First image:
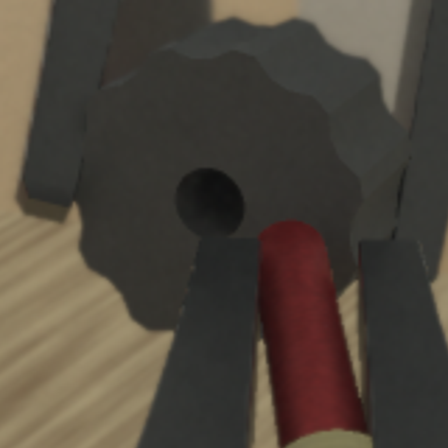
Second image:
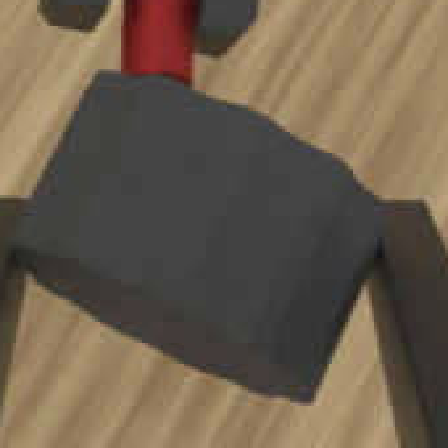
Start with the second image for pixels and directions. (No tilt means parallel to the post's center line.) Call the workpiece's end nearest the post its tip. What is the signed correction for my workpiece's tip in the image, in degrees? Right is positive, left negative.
-25°

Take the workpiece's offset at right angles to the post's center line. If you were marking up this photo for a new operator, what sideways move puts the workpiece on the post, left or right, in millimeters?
Left, 7.9 mm
